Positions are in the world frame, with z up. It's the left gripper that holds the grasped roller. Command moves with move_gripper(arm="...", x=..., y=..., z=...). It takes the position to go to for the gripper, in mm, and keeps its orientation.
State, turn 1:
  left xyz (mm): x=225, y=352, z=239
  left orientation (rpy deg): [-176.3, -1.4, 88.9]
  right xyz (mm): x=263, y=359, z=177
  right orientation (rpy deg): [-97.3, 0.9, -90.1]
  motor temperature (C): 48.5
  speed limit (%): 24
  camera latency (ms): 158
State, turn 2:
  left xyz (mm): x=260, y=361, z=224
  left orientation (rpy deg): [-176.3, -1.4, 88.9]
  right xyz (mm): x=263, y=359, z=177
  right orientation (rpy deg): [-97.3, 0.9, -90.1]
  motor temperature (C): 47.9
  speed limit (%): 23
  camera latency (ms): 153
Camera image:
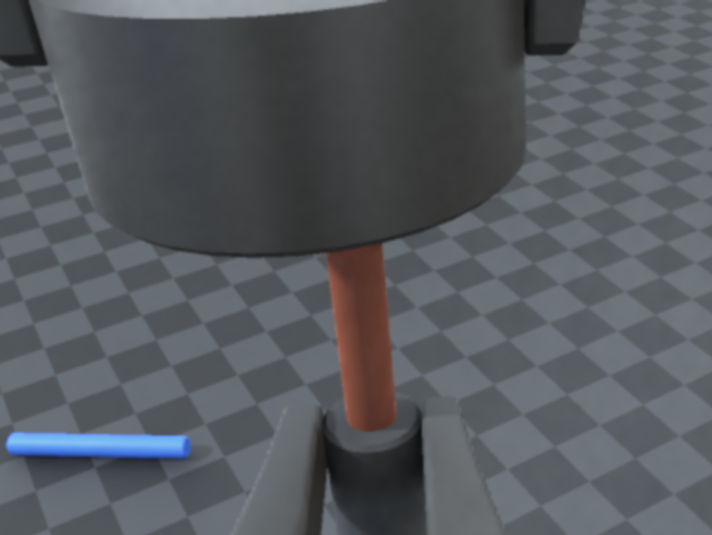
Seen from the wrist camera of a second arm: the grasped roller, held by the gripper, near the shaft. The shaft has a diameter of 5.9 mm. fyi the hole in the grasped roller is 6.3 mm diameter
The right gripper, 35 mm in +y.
move_gripper(arm="right", x=263, y=394, z=177)
